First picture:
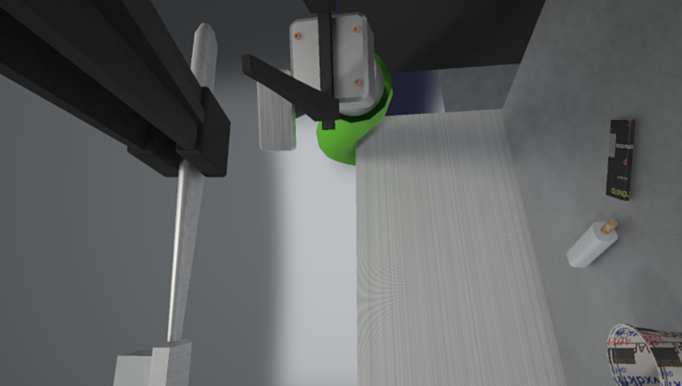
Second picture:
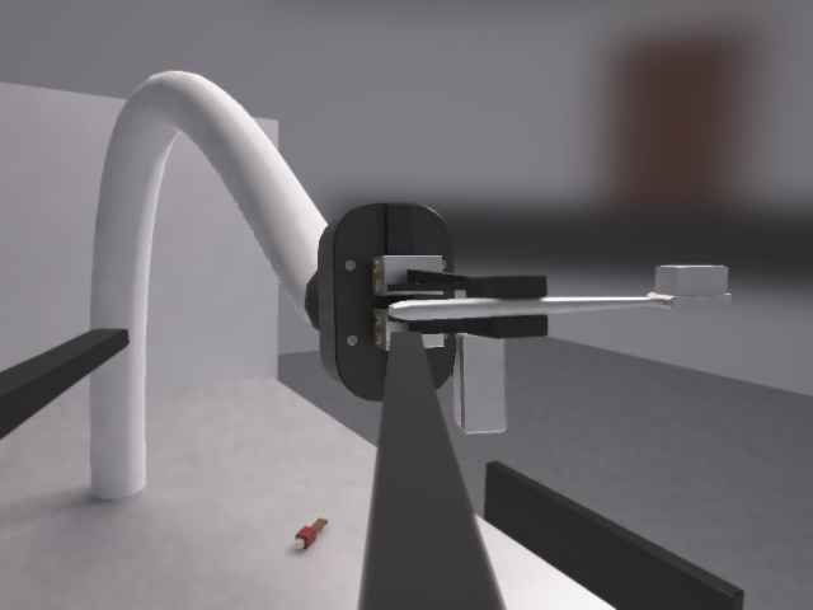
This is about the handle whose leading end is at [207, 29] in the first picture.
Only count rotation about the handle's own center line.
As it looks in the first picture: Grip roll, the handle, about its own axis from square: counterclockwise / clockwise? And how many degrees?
Counterclockwise, 5 degrees
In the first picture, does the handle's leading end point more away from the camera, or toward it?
Away
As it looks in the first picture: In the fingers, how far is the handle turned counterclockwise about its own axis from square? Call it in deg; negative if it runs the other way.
5
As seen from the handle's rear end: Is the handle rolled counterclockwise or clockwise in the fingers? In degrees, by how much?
Counterclockwise, 5 degrees
